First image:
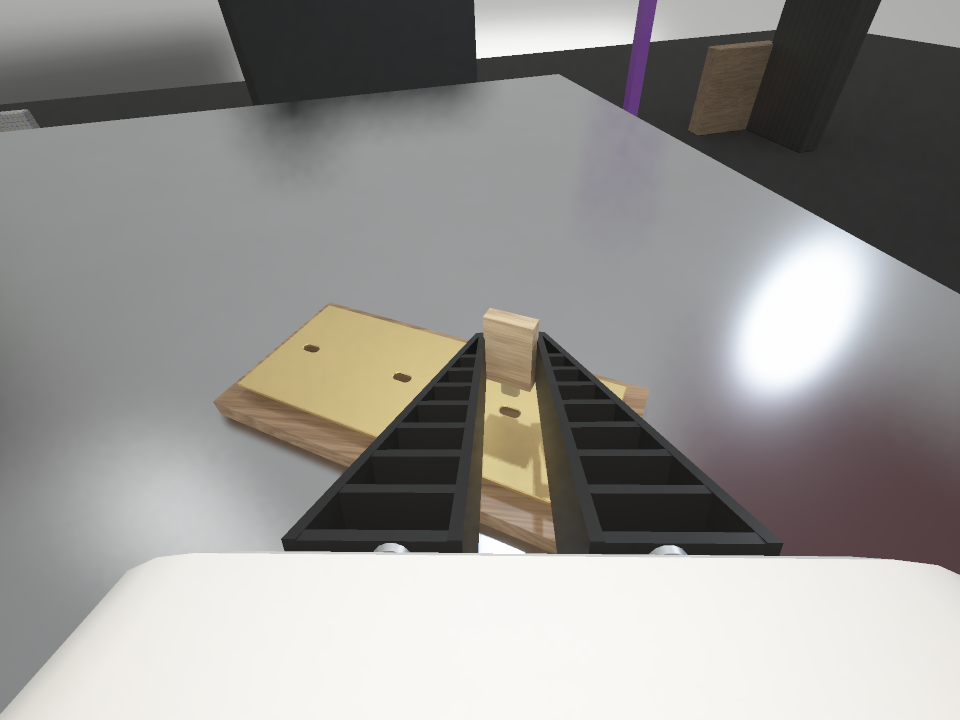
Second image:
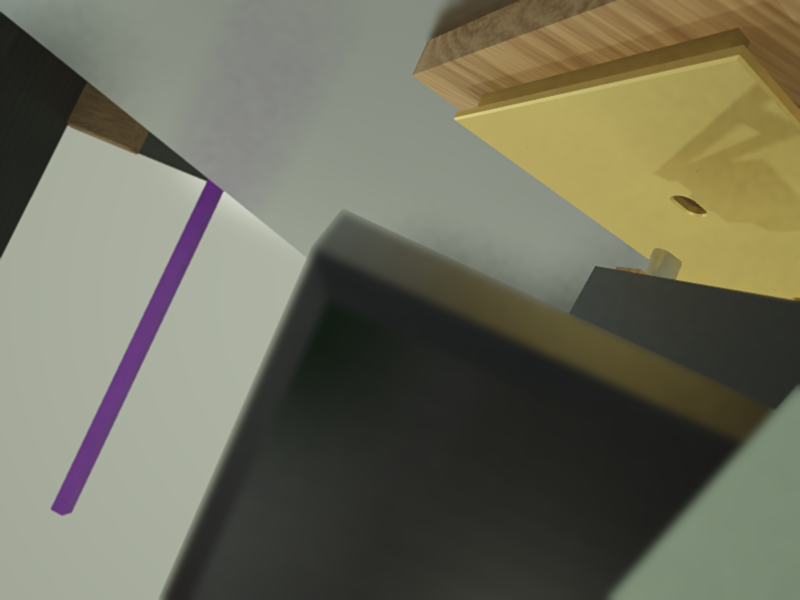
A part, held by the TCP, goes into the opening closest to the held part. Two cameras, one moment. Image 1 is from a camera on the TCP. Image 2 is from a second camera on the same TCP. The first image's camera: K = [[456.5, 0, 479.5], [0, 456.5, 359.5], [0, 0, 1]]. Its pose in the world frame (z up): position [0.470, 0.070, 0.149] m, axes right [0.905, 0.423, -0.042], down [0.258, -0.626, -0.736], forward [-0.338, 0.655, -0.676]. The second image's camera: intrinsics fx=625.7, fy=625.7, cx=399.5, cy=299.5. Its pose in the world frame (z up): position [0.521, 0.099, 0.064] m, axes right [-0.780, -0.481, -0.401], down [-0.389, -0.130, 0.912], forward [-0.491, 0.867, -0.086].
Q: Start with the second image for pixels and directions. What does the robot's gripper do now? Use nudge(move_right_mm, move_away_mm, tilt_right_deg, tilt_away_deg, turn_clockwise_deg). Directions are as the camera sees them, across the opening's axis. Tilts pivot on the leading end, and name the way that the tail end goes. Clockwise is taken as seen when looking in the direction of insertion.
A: nudge(0.2, 0.1, 0, 0, 0)
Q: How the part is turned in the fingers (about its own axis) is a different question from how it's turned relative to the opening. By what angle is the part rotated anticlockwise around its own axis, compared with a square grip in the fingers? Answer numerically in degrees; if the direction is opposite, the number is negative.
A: -23.5
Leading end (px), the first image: (510, 392)
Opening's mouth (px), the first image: (509, 411)
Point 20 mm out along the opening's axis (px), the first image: (509, 374)
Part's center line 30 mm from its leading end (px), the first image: (510, 329)
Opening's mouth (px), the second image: (689, 206)
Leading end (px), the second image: (668, 255)
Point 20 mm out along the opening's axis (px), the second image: (651, 301)
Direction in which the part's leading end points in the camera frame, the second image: [0.40, -0.91, 0.09]
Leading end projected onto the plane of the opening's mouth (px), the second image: (688, 206)
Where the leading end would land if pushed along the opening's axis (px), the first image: (510, 411)
